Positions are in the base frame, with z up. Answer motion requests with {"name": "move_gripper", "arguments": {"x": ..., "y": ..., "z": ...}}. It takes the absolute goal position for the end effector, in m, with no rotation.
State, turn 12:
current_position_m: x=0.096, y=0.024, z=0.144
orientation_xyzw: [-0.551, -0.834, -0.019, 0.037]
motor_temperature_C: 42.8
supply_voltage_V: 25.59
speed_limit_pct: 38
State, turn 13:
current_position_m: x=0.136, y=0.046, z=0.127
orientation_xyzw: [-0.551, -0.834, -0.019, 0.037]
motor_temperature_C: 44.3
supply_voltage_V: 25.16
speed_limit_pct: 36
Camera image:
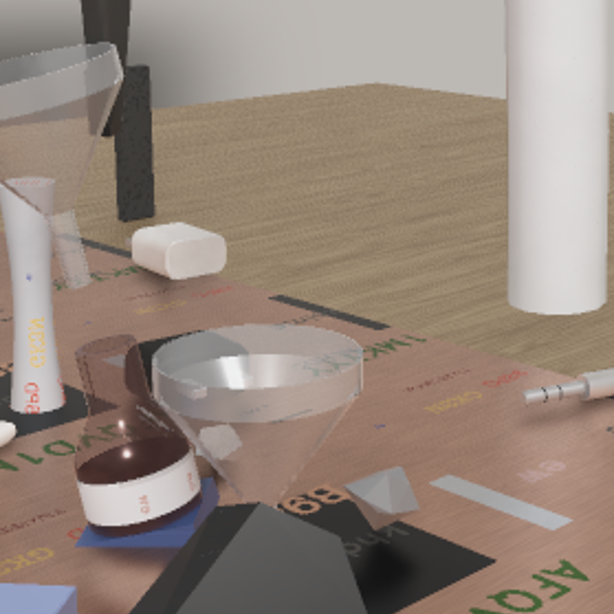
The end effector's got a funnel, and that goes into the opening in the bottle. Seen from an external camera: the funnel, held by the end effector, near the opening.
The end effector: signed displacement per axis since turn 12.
x=0.040, y=0.022, z=-0.017
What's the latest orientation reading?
[-0.551, -0.834, -0.019, 0.037]
